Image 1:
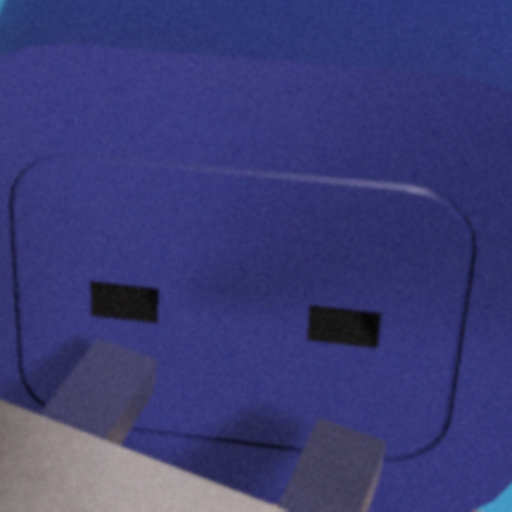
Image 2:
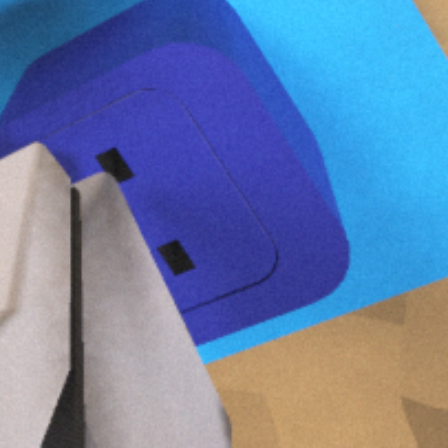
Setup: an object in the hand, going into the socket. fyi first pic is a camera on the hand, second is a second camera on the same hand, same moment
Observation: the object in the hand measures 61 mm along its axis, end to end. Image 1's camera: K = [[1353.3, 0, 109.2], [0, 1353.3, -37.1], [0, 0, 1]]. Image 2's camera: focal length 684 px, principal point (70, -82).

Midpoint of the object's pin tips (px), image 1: (235, 401)
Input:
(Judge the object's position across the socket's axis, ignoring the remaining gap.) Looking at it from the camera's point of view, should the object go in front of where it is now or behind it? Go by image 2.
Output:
front
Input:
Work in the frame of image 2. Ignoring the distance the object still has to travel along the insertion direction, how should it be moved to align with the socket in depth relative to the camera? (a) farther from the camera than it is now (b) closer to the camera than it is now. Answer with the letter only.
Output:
b
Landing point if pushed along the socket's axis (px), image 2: (148, 218)
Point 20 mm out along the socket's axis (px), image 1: (211, 473)
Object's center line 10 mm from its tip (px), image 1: (197, 471)
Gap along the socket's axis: 11.2 mm
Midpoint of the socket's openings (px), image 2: (145, 212)
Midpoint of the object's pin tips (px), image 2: (143, 260)
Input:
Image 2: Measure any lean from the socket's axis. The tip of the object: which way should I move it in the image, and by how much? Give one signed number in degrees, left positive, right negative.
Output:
3°
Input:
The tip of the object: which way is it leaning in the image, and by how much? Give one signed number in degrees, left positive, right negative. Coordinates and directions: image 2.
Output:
-3°
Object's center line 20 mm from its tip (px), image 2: (130, 322)
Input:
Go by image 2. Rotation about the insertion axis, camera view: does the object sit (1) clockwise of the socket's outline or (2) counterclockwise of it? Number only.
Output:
1
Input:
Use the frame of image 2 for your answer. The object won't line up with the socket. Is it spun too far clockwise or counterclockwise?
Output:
It's spun 4° too far clockwise.
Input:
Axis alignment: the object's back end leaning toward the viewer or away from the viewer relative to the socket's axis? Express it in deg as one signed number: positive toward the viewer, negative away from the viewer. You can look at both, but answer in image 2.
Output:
16
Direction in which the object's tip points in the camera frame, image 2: [0.20, 0.04, 0.98]
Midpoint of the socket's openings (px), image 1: (232, 314)
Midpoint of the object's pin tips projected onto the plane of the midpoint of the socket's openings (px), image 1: (245, 317)
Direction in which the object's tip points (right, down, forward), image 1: [0.41, -0.32, 0.85]
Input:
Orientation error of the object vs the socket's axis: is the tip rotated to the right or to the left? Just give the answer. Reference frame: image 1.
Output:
Right
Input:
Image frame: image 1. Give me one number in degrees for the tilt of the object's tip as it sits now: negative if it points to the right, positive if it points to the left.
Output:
-15°
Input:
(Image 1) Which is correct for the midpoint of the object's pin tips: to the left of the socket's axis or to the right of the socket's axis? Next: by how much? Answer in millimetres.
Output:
1.3 mm right
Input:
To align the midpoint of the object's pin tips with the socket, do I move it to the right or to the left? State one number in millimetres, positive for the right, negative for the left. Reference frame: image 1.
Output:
-1.3
